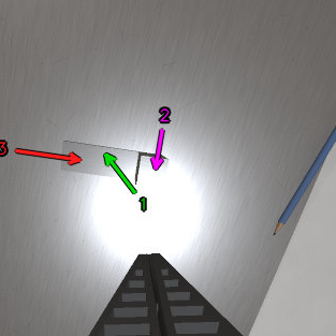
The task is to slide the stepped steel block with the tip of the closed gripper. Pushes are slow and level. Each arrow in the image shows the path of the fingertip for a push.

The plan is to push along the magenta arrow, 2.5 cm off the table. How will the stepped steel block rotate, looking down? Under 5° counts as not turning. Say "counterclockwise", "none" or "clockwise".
clockwise
